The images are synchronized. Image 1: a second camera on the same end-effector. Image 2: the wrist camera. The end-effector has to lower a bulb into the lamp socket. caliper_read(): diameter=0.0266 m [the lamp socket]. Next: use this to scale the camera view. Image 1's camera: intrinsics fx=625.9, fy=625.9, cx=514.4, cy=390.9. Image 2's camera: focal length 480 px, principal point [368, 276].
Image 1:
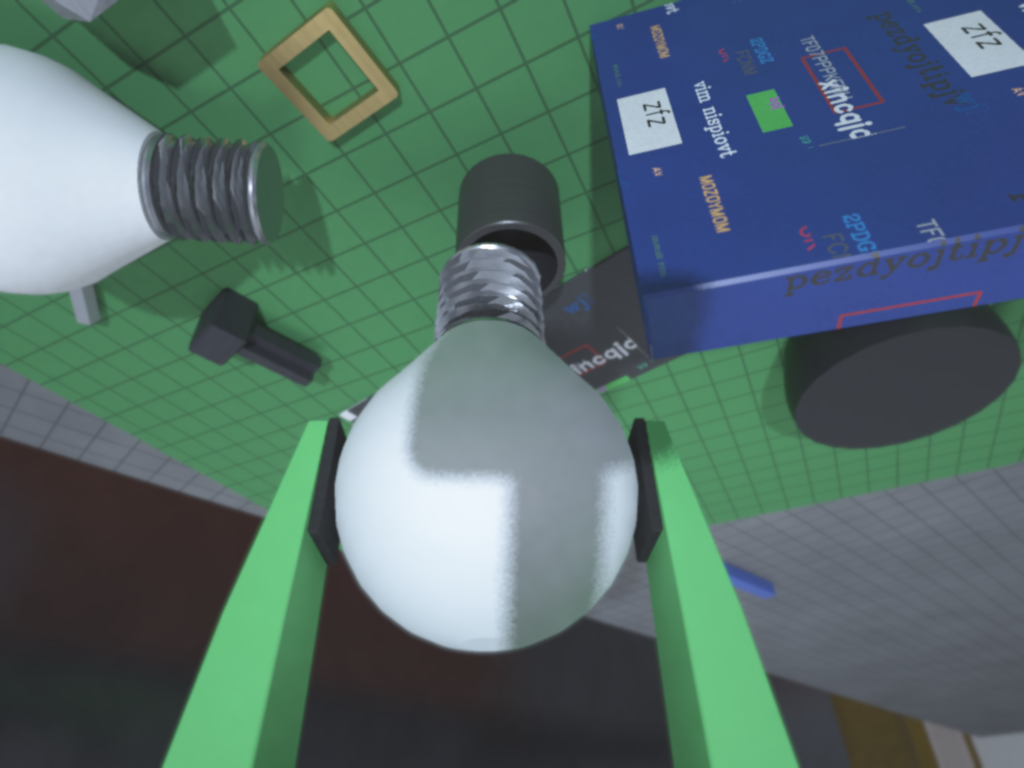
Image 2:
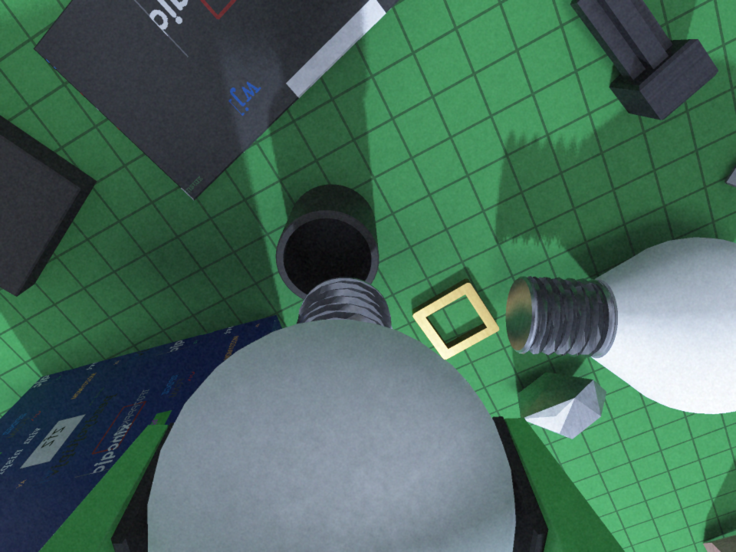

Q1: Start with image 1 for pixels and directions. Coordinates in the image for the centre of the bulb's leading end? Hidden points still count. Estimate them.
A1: [490, 280]

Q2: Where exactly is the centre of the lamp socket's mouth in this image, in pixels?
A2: [510, 267]

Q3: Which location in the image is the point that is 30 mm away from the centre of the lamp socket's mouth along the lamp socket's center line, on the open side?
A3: [511, 348]

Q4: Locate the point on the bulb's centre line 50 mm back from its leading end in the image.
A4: [488, 450]

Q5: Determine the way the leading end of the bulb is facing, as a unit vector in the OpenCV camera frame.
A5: [-0.02, -0.80, 0.60]

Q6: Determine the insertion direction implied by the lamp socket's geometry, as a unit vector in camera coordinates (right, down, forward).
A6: [-0.02, -0.80, 0.60]

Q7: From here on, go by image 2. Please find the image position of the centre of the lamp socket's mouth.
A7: [327, 260]

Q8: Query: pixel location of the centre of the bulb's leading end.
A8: [345, 316]

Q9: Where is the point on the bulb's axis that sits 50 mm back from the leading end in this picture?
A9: [338, 449]

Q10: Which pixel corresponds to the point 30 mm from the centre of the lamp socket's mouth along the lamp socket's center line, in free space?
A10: [320, 308]

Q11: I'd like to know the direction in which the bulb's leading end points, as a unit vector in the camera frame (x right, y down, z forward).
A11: [-0.02, -0.42, 0.91]

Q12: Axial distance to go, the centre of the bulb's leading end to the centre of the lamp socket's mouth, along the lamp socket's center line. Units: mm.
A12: 16.4 mm

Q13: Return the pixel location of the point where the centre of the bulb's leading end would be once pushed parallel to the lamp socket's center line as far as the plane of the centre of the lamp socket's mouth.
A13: [346, 290]

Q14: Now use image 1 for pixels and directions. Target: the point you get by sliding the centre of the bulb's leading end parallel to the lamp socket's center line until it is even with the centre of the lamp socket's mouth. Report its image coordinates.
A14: [490, 238]

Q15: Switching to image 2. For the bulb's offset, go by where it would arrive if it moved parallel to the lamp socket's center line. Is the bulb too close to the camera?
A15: No.

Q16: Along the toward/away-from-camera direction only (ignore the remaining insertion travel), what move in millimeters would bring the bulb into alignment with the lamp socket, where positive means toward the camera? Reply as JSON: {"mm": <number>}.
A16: {"mm": 9.4}

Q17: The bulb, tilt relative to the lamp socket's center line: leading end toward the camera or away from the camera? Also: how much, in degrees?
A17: 0.0°

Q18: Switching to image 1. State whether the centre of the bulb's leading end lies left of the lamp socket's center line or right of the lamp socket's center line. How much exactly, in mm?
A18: left, 5.3 mm

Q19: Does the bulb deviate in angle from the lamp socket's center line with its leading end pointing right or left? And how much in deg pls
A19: 0.0°
